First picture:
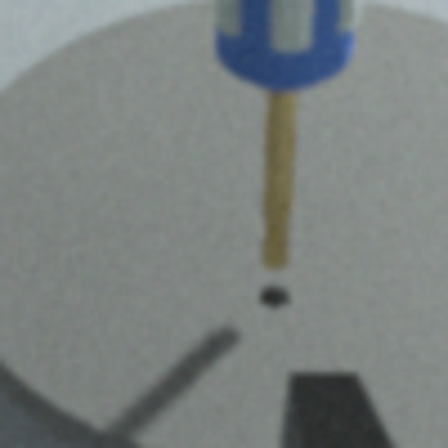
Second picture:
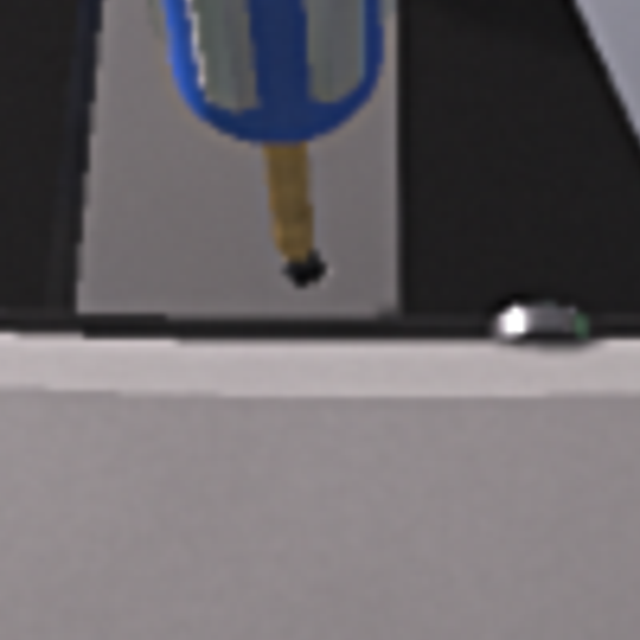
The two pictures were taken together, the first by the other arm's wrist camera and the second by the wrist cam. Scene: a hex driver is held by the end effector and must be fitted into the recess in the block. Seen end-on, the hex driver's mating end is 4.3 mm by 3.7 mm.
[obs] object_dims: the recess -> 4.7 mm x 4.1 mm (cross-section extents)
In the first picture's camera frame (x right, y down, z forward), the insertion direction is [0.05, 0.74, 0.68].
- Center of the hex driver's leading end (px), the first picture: (275, 262)
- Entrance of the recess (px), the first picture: (274, 296)
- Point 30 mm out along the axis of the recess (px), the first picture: (279, 145)
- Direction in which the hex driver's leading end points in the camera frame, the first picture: [0.05, 0.74, 0.68]
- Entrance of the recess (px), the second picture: (307, 268)
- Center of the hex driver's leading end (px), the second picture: (294, 245)
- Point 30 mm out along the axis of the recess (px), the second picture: (296, 140)
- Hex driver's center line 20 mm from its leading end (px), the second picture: (286, 159)
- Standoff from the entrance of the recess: 6.1 mm
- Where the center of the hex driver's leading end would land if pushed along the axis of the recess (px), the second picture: (296, 268)
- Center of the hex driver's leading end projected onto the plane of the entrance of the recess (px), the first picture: (274, 291)
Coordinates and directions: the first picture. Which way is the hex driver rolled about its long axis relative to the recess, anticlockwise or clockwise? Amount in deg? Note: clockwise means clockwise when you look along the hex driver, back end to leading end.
Unclear from this view: probably between 24 deg clockwise and 14 deg anticlockwise. I'd look again from closer, or from another side.
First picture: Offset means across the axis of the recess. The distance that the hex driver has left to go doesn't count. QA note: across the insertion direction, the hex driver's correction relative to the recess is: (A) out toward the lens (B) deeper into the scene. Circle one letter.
A
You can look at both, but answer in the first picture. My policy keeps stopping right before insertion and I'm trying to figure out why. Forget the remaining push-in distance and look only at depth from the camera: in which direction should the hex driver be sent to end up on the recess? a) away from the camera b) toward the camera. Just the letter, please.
b
